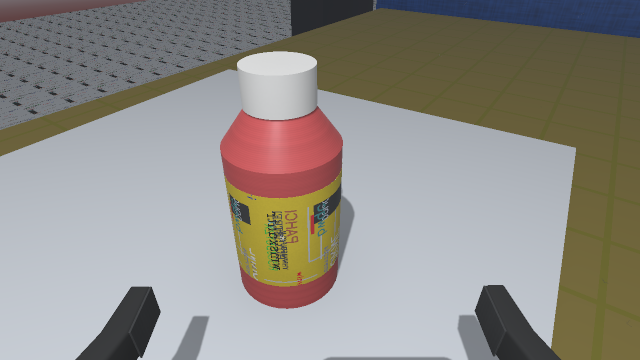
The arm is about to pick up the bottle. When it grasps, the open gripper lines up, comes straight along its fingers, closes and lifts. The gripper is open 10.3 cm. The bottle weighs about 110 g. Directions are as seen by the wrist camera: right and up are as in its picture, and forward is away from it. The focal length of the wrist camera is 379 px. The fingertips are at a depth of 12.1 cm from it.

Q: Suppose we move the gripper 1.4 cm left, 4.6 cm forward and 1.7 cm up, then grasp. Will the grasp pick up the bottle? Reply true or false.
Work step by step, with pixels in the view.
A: Open fingertips: [169, 226] and [402, 226]
Their height above the table: 3.3 cm
Way in: clear.
The fingers overlap it by 1.8 cm from their tips.
Width at the pads: 4.6 cm
Once gripped, the pads press on it about 15° from head-on.
Weight: about 110 g
Center of mass: [285, 197]
The pads can hold that.
Answer: true

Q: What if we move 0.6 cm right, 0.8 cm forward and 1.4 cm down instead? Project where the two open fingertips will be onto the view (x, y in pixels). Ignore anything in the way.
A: [185, 334] and [488, 333]

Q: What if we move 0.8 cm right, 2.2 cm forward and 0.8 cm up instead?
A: [201, 260] and [474, 259]

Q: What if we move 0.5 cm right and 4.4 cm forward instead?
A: [211, 267] and [447, 266]
